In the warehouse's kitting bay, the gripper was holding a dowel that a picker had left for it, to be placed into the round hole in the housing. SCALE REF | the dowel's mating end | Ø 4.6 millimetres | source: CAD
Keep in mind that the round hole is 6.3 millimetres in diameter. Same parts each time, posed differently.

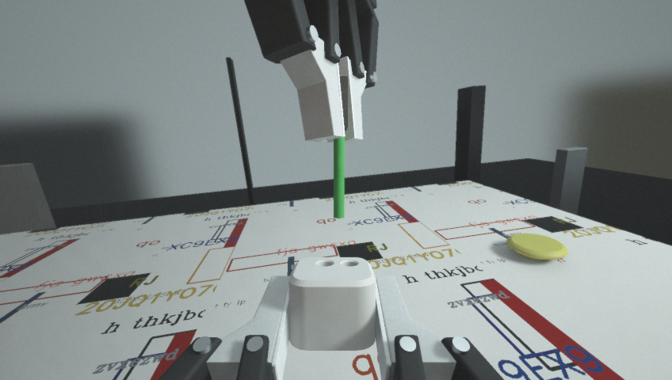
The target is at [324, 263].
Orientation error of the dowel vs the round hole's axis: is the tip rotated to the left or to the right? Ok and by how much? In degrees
0°
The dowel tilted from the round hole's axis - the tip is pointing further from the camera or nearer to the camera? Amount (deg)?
0°
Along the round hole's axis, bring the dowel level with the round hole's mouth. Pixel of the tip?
[338, 256]

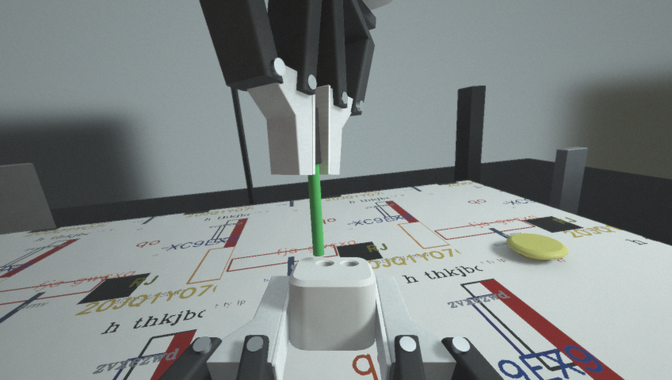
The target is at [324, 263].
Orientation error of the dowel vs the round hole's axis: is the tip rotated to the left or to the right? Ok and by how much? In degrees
3° right
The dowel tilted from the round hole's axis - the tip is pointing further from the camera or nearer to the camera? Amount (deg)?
4° further
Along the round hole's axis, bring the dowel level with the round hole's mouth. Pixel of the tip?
[318, 260]

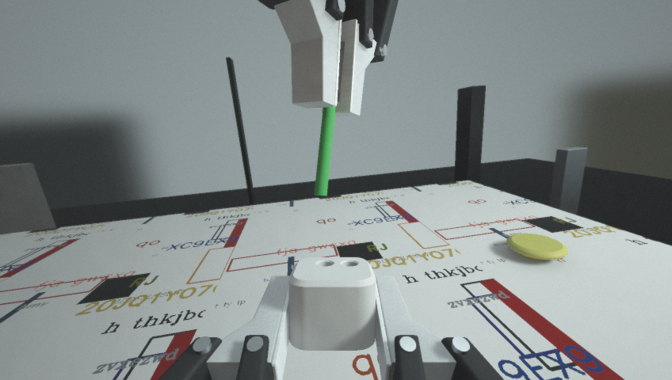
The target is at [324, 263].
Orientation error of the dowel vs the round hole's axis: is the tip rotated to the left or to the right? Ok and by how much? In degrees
6° left
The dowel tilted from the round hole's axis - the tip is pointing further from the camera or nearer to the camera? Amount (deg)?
9° nearer
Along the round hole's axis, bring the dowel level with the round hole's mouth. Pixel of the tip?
[320, 269]

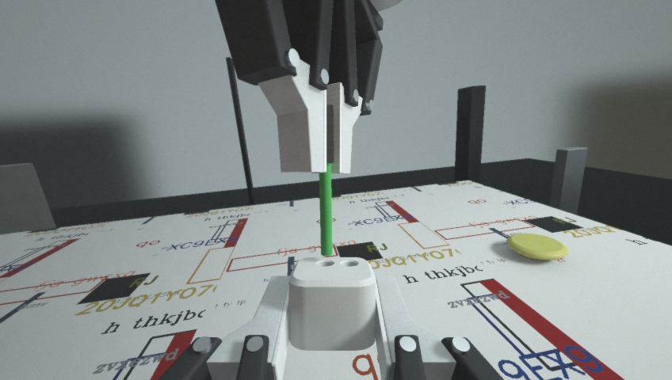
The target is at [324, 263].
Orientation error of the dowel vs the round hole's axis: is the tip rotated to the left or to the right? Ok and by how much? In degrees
1° right
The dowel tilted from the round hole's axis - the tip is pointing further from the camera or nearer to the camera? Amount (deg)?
7° further
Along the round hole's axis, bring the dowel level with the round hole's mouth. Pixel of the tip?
[326, 261]

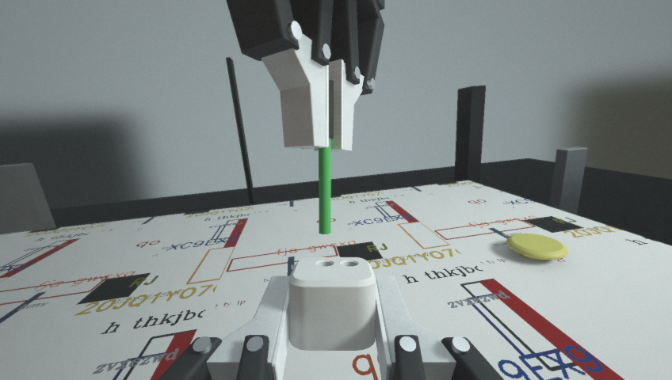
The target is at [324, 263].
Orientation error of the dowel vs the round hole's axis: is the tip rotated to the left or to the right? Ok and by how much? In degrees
0°
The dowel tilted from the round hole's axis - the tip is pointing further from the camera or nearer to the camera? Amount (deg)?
0°
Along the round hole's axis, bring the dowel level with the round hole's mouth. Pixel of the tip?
[324, 263]

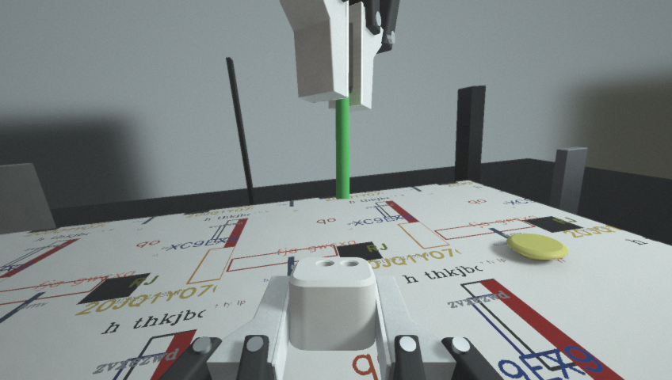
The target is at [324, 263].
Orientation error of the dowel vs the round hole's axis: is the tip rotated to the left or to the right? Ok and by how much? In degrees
0°
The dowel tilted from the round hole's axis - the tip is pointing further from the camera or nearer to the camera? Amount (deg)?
1° nearer
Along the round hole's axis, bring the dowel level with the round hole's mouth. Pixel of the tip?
[342, 273]

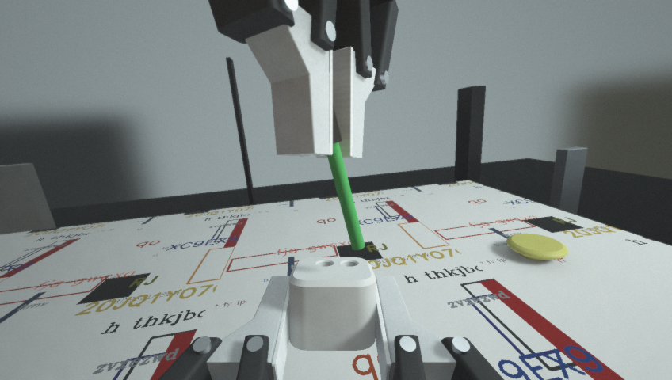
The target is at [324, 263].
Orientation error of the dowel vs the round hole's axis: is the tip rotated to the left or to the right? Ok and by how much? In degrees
14° right
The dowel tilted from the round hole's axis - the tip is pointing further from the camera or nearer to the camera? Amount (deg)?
9° further
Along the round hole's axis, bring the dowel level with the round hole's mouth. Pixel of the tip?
[358, 274]
